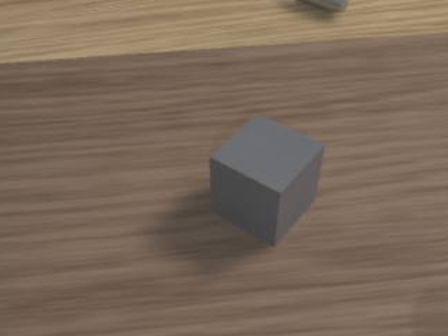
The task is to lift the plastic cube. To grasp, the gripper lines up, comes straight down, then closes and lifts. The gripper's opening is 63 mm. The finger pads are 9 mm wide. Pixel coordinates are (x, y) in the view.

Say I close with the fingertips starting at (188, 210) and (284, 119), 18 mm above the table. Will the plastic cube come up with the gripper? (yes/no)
yes
